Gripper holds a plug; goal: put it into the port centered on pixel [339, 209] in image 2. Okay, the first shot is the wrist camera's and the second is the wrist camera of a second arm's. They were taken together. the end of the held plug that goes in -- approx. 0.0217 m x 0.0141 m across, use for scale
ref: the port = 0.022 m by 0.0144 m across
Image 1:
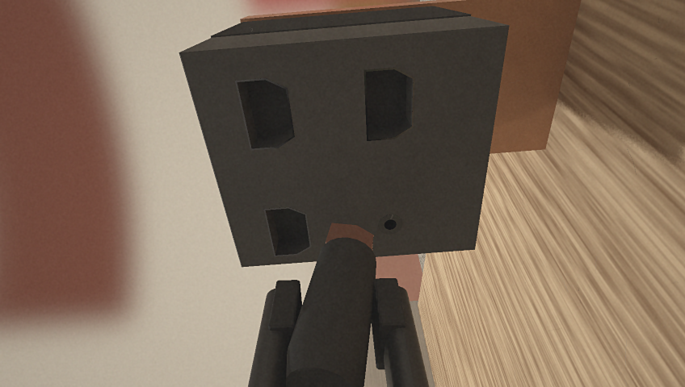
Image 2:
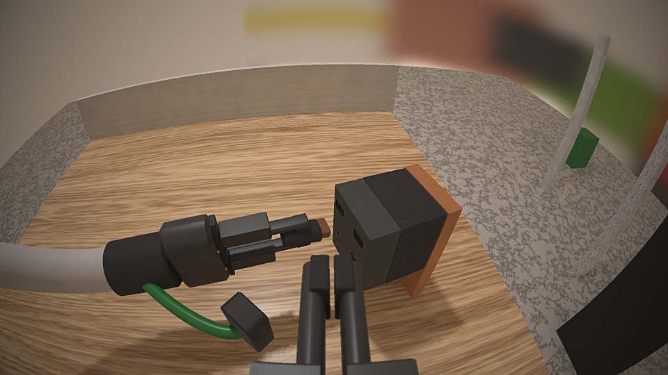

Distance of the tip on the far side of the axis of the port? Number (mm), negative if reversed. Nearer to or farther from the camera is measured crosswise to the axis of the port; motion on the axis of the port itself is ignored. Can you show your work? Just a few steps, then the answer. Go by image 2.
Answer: Image 2: tip at [326, 228], port at [339, 209]
Image 1: tip at [352, 250], port at [289, 232]
Let g be the gap along the axis, d the offset away from image 2's camera, and s the offset downward in image 2
s ≈ 17.3 mm
In image 2 it looks 20.0 mm out along the axis: 0.95 g + 0.31 d - 0.01 s = 20.0
In image 1 it looks 22.3 mm across the axis (right is positive): 0.9 d + 0.43 s = 22.3
Solving: g = 15.8 mm, d = 16.5 mm
Answer: +16.5
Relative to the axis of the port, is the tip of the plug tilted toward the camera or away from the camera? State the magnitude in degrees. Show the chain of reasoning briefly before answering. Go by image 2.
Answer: If it were straight, the plug would be seen about 76° from end-on
It's seen about 67° from end-on
Its back end leans 76 - 67 = 9° toward the camera, so its tip points away from the camera
Answer: 9 degrees away
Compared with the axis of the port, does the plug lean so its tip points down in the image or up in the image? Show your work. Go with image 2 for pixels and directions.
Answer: Tip at [326, 228]
50 mm back along its center line: [284, 234]
If it were straight, that would be at [283, 239]
The difference has a component of 4.9 px up in the image
At about 0.92 px/mm, that's 4.9 / 0.92 = 5.3 mm
Its back end leans asin(5.3 / 50) = 6° that way, so its tip points down in the image
Answer: down
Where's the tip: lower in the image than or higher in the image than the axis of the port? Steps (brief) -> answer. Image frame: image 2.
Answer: Tip at [326, 228], port at [339, 209]
Gap along the axis ≈ 15.8 mm
Pushed straight in, it lands at [339, 225]
Its miss has a component of 15.4 px down in the image
Scale that way ≈ 0.89 px/mm
Offset = 15.4 / 0.89 = 17.3 mm
Answer: lower
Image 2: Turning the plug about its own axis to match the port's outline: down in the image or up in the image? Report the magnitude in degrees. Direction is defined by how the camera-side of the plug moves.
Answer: 4 degrees up
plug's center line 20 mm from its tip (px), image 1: [343, 292]
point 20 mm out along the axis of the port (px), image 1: [283, 267]
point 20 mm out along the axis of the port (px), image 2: [322, 213]
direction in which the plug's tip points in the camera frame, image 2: [0.89, -0.08, 0.44]
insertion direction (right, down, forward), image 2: [0.93, -0.21, 0.31]
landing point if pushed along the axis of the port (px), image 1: [350, 223]
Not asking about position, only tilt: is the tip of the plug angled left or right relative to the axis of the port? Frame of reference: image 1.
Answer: right
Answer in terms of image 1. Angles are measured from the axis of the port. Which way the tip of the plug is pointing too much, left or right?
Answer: It points too much to the right.
